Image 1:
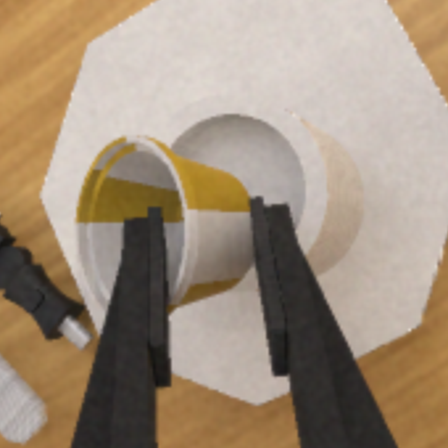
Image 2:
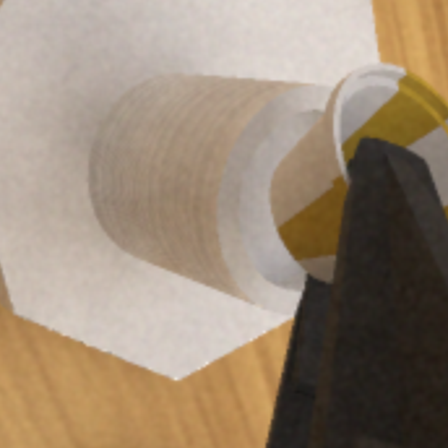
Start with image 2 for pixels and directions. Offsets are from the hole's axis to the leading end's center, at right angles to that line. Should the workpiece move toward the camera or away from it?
away
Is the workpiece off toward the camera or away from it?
toward
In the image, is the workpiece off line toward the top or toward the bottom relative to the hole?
Toward the bottom
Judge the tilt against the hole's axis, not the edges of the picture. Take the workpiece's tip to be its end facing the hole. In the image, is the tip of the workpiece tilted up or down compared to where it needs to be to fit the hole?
down
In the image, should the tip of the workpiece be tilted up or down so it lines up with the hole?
up
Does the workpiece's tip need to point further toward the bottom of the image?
No
